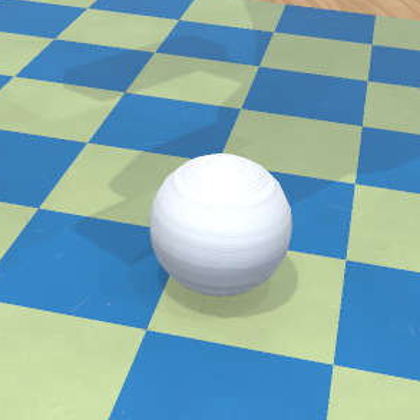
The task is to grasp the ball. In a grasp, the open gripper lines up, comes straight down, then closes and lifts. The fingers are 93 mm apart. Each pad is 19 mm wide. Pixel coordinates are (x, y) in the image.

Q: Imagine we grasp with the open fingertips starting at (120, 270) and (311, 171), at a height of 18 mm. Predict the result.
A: It's held firmly, and lifts cleanly.
